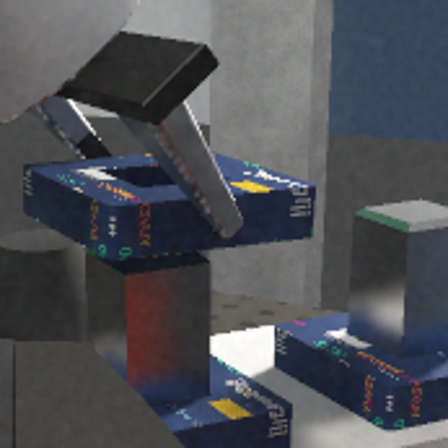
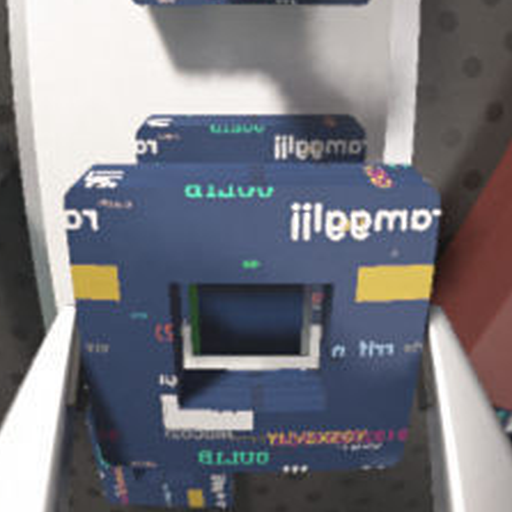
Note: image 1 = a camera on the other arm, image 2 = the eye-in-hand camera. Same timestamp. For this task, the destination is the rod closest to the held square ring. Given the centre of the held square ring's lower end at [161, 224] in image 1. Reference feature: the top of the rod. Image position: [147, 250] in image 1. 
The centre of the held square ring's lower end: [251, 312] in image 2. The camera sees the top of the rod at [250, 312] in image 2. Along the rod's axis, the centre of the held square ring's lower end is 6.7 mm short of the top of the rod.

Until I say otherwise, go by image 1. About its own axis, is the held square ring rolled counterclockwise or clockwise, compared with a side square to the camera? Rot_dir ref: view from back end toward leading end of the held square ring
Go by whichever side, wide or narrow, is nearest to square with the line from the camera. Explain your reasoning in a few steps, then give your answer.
Across its leading end, its midline runs from [61, 234] to [255, 214]
Square to the camera, that would run from [53, 222] to [272, 226]
So it's rolled about 28° counterclockwise
So: counterclockwise
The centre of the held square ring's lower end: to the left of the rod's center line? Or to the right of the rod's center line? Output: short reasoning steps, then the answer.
Leading end at [161, 224], rod at [147, 250]
Gap along the axis ≈ 6.7 mm
Pushed straight on, it lands at [161, 248]
Its miss has a component of 14.1 px right
Scale that way ≈ 3.74 px/mm
Offset = 14.1 / 3.74 = 3.8 mm
So: right
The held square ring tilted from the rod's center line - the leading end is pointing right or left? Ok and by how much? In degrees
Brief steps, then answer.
Leading end at [161, 224]
10 mm back along its center line: [162, 187]
If it were straight, that would be at [161, 187]
The difference has a component of 1.0 px right
At about 3.79 px/mm, that's 1.0 / 3.79 = 0.3 mm
Its back end leans asin(0.3 / 10) = 2° that way, so its leading end points left
So: left, 2 degrees
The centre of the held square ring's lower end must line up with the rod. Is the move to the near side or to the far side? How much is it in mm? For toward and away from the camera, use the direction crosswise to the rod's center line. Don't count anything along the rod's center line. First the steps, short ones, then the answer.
Image 1: leading end at [161, 224], rod at [147, 250]
Image 2: leading end at [251, 312], rod at [250, 312]
Let g be the gap along the axis, d the offset away from image 1's camera, and s the offset to the right in image 1
s ≈ 3.8 mm
In image 1 it looks 7.0 mm out along the axis: 0.96 g + 0.27 d = 7.0
In image 2 it looks 0.2 mm across the axis (right is positive): -0.89 d + 0.46 s = 0.2
Solving: g = 6.8 mm, d = 1.7 mm
So: near side, 1.7 mm
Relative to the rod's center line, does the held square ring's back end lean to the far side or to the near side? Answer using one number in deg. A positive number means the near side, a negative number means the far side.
-1
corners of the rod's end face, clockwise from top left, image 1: [94, 246], [163, 236], [201, 254], [129, 265]
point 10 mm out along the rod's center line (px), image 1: [146, 213]
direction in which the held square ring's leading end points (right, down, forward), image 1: [0.02, 0.96, 0.29]
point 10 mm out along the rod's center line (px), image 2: [250, 340]
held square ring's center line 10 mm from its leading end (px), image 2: [251, 341]
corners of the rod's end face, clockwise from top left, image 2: [195, 266], [305, 266], [301, 354], [200, 354]
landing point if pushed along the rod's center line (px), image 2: [251, 294]
